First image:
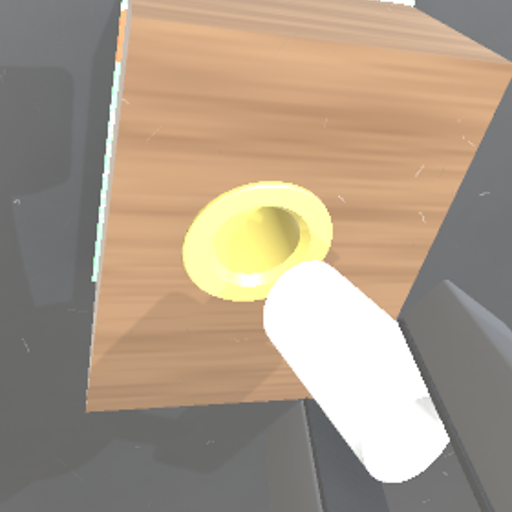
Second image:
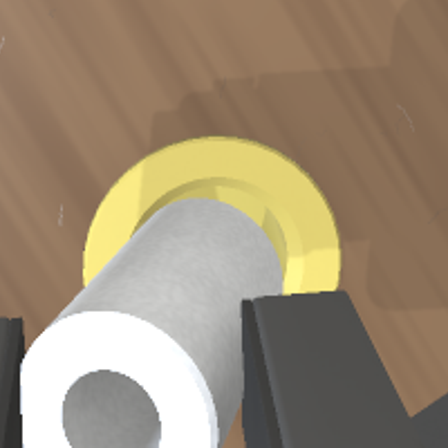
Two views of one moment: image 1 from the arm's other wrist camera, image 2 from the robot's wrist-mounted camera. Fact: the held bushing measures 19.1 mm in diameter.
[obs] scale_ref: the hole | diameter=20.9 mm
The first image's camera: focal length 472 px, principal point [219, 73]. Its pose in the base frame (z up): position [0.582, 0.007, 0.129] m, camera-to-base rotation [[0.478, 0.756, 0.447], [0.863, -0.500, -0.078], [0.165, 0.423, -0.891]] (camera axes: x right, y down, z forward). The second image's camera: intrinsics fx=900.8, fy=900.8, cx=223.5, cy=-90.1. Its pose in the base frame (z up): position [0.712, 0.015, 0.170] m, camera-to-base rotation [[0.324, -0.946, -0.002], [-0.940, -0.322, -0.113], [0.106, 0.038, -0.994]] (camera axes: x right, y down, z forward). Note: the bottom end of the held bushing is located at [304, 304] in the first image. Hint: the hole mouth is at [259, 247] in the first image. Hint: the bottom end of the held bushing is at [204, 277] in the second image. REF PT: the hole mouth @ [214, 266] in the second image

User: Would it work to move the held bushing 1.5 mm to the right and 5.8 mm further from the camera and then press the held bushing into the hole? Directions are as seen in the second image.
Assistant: No. Tilt the held bushing's tail end 20° to the right and 5° further from the camera, pivoting on its leading end. Then make that move, and push it straight in.
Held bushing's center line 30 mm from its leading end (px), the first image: [416, 424]
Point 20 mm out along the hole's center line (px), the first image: [284, 325]
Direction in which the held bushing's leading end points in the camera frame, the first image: [-0.39, -0.15, 0.91]
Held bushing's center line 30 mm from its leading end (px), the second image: [111, 422]
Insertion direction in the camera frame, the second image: [-0.11, -0.04, 0.99]
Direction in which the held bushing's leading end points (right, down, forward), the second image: [0.25, -0.03, 0.97]
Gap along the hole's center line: 15.0 mm
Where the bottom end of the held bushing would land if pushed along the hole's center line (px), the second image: [195, 228]
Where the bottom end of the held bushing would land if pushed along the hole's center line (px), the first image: [283, 249]
